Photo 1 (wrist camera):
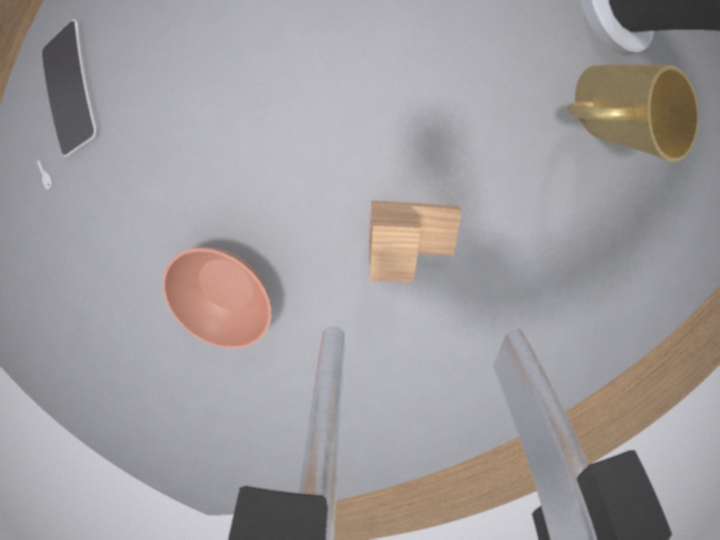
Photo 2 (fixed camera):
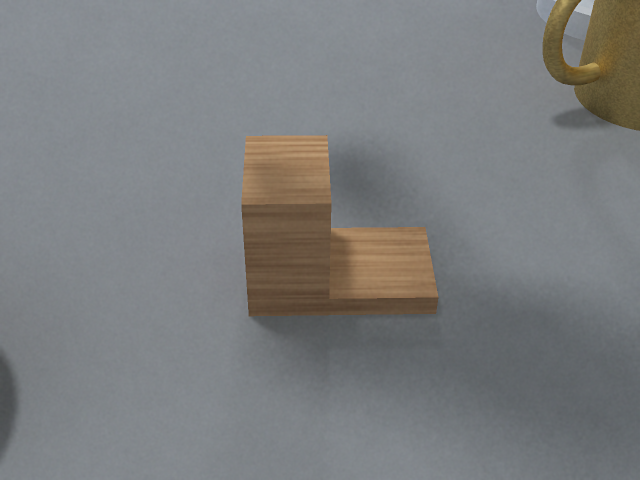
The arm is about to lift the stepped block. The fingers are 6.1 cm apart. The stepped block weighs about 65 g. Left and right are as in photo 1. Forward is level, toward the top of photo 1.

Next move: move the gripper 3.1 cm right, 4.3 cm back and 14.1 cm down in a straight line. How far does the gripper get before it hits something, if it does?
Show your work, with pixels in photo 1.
Path of the gripper's tip: (425, 349) to (428, 268)
Height above the table: 17.6 cm to 3.5 cm
After 12.5 cm, a finger hits the stepped block at (384, 262).
Answer: About 12.5 cm
